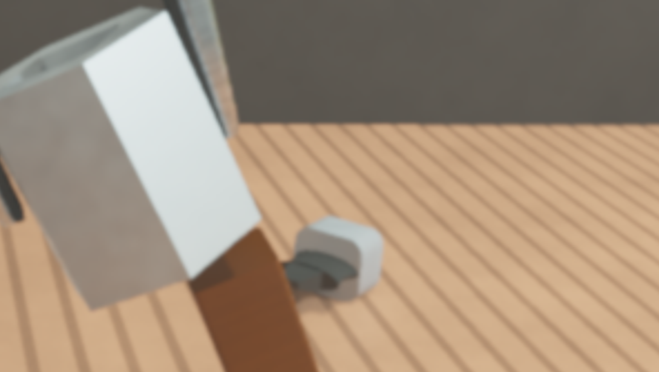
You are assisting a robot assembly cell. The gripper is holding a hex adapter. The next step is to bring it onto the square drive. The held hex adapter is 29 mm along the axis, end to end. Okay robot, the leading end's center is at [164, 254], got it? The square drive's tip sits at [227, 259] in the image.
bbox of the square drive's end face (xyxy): [177, 225, 280, 295]
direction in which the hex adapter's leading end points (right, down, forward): [0.39, 0.81, 0.45]
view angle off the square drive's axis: 65 degrees
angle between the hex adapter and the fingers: 8 degrees
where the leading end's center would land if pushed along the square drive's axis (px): [175, 279]
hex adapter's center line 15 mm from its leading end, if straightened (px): [122, 155]
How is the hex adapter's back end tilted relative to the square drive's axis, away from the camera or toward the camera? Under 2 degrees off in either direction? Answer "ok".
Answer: away
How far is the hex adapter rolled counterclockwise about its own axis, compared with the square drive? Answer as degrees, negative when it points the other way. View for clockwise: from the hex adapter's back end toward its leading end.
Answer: -22
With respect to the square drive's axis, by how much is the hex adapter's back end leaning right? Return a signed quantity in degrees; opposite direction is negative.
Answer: -4
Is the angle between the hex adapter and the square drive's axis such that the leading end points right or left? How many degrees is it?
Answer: right, 4 degrees
